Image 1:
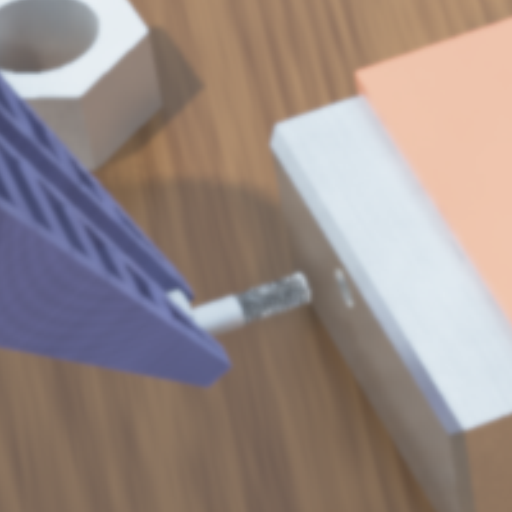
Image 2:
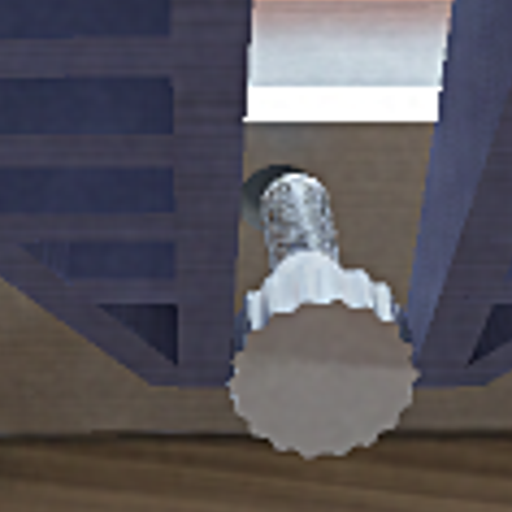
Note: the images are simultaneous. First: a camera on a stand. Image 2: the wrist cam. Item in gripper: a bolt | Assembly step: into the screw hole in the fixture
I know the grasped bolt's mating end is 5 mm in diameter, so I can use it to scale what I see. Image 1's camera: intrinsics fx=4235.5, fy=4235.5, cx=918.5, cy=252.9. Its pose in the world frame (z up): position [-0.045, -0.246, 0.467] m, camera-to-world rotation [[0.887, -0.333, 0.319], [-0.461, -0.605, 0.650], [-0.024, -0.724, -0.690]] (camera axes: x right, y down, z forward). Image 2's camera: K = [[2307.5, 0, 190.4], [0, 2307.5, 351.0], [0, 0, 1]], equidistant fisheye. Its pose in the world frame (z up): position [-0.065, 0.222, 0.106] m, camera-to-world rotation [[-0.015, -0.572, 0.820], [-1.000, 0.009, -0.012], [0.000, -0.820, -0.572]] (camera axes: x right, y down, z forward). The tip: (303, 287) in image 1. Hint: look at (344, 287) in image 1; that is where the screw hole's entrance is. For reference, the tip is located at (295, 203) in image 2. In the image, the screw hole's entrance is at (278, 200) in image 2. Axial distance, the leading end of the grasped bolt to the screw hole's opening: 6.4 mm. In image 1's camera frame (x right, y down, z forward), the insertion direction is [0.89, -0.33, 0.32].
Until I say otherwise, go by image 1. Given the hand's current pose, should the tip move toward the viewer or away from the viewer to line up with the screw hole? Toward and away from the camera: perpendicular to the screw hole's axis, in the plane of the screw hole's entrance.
Away

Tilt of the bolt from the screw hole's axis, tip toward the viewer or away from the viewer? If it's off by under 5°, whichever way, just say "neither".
neither

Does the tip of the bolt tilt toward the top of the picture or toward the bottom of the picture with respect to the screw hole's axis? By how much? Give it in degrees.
0°
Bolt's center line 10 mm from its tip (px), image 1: (242, 309)
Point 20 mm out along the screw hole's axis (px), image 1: (221, 331)
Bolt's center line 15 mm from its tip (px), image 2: (313, 314)
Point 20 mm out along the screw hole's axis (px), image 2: (292, 353)
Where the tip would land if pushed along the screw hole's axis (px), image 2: (290, 158)
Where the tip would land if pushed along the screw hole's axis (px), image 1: (343, 273)

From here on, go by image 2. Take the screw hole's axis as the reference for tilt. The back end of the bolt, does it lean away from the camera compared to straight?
No
